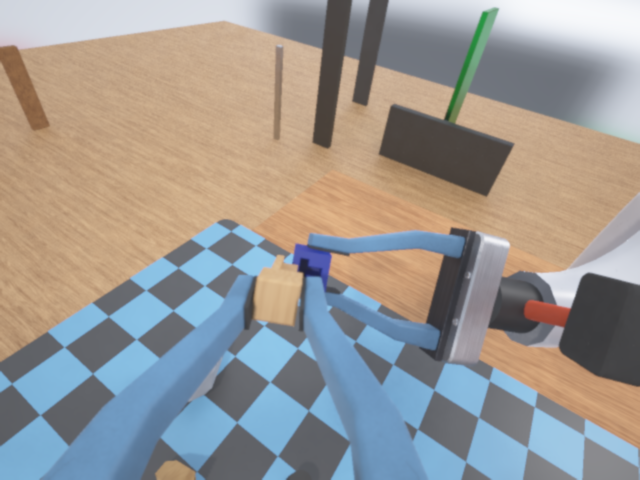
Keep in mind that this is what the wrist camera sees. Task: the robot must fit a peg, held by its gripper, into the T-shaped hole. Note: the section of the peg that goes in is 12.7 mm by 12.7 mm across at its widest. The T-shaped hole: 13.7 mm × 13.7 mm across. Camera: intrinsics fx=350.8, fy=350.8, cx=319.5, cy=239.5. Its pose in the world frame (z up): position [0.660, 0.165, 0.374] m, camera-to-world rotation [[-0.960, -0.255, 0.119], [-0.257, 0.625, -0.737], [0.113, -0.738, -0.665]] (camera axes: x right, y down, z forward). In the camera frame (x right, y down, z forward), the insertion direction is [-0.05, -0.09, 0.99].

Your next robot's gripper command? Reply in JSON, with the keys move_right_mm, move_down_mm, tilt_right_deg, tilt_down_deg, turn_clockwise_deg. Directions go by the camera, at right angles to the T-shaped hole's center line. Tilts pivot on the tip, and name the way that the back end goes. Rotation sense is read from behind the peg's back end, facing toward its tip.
{"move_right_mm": 13.7, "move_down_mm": 3.0, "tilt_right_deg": 1, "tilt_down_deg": -2, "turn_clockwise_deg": 0}
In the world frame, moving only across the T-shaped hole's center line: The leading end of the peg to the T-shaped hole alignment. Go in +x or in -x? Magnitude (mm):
13.8 mm -x
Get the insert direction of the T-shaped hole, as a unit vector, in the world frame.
[0.19, -0.78, -0.60]
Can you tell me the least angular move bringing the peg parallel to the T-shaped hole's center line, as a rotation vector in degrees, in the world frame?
[2, 0, 1]
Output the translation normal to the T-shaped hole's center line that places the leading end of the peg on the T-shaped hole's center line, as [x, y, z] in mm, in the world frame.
[-13.8, -2.4, -1.3]
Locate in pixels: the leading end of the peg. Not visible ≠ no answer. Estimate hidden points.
(286, 266)
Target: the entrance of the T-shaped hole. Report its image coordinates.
(309, 271)
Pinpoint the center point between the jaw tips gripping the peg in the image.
(279, 286)
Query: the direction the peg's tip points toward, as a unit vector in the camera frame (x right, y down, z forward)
[-0.03, -0.13, 0.99]
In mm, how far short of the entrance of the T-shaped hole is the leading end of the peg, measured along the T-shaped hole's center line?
Can't tell exactly when looking along the axis: roughly 0 to 12 mm. A side view would help.
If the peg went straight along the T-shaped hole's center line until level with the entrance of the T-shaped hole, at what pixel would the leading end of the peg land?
(286, 266)
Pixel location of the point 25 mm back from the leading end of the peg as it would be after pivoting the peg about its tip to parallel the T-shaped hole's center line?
(284, 274)
